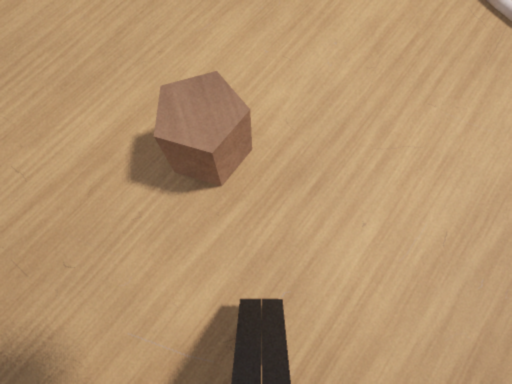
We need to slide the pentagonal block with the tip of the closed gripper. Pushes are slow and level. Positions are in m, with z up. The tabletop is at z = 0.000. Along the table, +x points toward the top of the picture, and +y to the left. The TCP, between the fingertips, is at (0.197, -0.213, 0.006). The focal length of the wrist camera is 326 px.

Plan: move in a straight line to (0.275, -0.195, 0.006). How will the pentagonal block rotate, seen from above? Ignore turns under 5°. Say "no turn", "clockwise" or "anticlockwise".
anticlockwise
